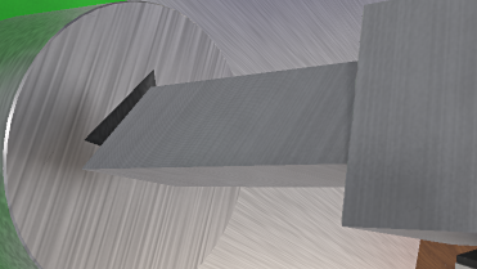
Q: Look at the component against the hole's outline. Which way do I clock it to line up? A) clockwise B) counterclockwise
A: A
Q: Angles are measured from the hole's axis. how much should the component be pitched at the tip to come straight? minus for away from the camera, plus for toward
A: +6.3°
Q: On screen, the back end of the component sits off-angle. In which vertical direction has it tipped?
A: Up
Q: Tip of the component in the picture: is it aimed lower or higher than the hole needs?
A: lower
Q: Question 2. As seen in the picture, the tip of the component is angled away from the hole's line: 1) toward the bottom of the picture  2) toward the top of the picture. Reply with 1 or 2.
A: 1
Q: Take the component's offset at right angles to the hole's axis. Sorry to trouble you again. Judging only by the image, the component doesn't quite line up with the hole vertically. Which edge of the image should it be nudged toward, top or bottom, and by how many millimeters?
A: Top, 6 mm
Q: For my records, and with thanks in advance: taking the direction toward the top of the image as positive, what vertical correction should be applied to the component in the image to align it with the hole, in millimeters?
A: +6 mm
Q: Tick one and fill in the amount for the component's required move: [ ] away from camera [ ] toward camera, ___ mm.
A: Away from camera, 11 mm
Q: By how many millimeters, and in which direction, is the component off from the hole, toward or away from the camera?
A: 11 mm toward the camera
